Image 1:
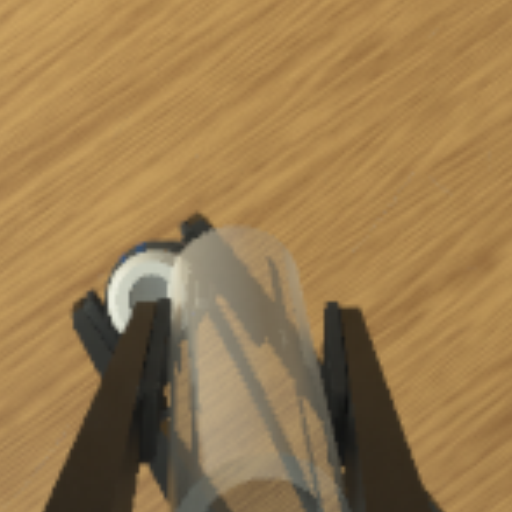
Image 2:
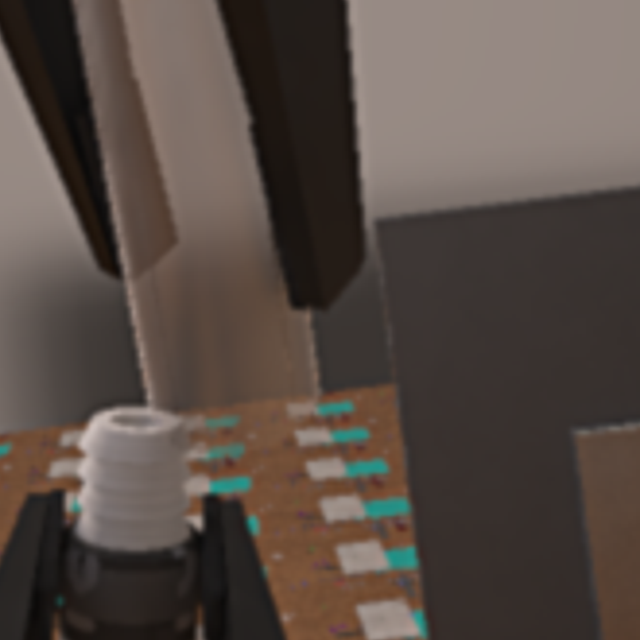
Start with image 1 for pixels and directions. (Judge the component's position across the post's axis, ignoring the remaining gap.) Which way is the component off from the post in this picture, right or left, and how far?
Right, 12.4 mm
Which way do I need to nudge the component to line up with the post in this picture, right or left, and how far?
Left, 12.4 mm
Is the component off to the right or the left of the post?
It's off to the right.
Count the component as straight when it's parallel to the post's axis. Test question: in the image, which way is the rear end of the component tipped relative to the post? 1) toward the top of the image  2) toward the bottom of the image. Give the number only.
2
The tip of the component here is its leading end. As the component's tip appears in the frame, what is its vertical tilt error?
Tip tilted up
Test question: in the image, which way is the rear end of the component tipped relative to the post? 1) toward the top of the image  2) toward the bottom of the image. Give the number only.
2
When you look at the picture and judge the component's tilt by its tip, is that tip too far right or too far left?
The tip is too far left.
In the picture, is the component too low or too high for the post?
It's too high in the picture.
